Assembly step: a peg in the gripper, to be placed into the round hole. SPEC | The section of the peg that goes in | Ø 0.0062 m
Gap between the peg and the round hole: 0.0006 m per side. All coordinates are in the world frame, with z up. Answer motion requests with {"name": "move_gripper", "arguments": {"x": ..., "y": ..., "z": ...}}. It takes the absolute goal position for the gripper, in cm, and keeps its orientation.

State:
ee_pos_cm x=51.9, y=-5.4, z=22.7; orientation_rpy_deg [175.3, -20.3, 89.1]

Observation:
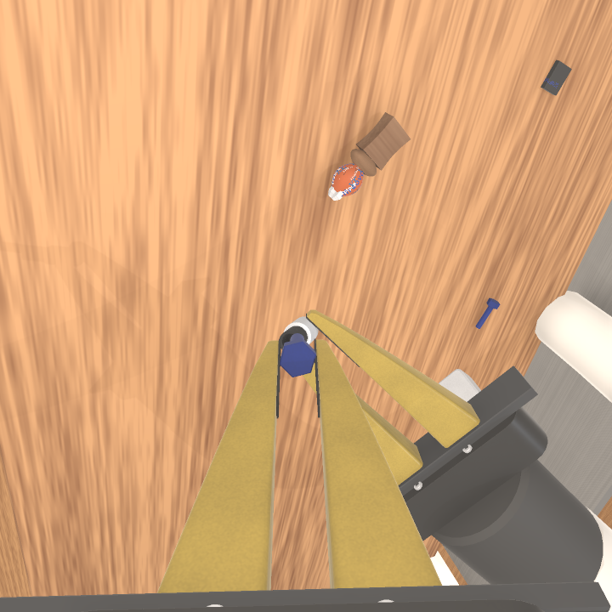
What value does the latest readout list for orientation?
[175.3, -20.3, 89.1]
